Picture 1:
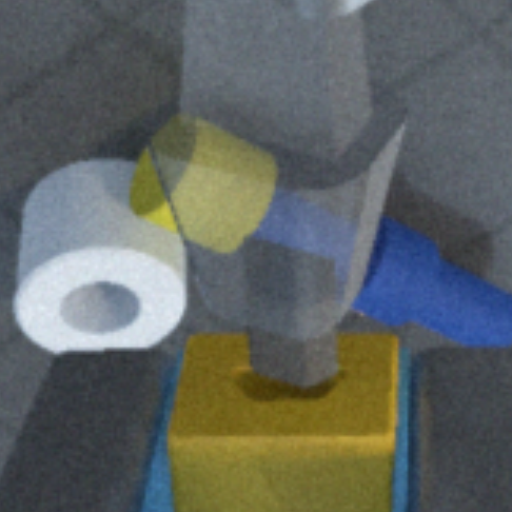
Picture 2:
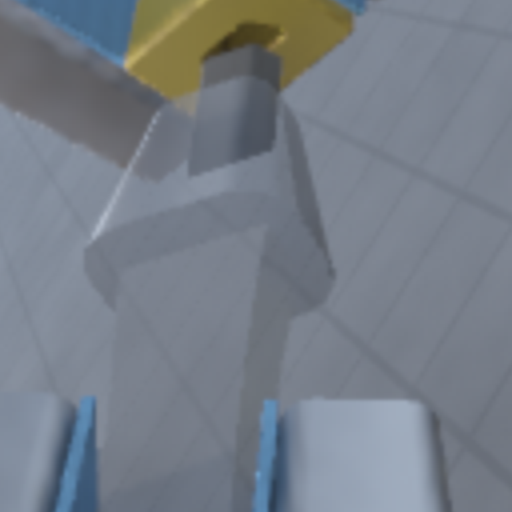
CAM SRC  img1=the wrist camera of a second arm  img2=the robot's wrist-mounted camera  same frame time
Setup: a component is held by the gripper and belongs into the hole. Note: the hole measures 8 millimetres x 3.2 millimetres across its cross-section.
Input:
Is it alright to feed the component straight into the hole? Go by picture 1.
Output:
Not yet. Roll the component 22° counterclockwise, as seen from its tail end. Then guide it straight in.
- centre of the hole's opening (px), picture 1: (287, 382)
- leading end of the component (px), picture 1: (286, 369)
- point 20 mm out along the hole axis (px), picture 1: (278, 158)
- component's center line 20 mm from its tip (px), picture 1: (277, 143)
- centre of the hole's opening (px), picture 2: (238, 50)
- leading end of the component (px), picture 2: (236, 61)
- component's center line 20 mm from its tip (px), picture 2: (212, 249)
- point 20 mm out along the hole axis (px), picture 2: (214, 236)
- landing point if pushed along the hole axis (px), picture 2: (237, 50)
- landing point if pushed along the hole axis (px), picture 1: (287, 383)
